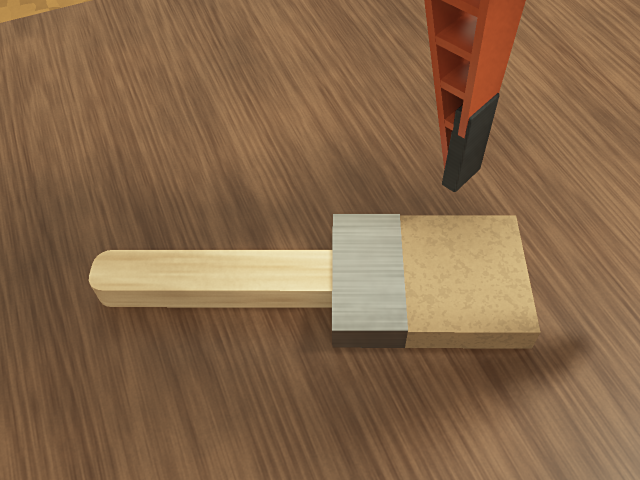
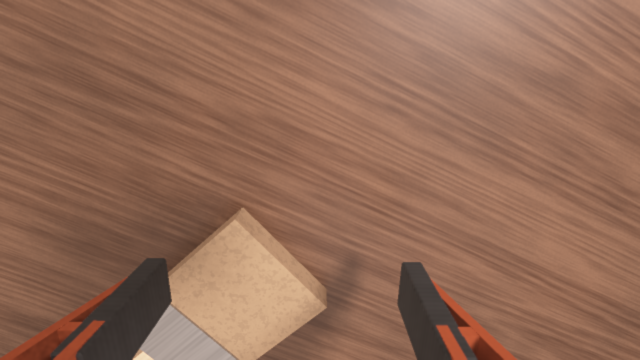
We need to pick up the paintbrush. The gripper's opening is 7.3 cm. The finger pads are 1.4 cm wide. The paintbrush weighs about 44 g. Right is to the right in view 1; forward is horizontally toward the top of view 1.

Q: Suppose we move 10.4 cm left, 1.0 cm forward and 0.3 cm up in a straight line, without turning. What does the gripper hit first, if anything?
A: Nothing
